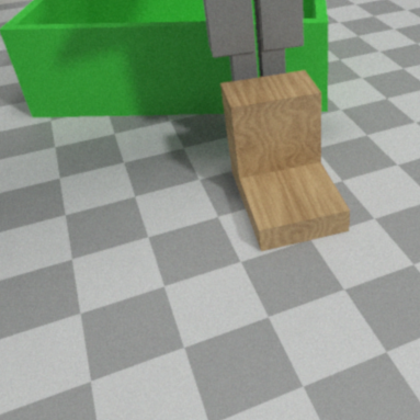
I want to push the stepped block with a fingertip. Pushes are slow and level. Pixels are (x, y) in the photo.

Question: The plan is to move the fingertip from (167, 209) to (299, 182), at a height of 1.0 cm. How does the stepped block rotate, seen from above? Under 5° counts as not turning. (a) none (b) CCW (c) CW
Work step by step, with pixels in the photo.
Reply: In the photo, it goes mostly right.
The center of mass is at (278, 154). Projected to the push's height, it's at (279, 173).
The push's line passes below the center of mass.
Pushing right, below the center of mass, turns it counterclockwise.
Answer: b
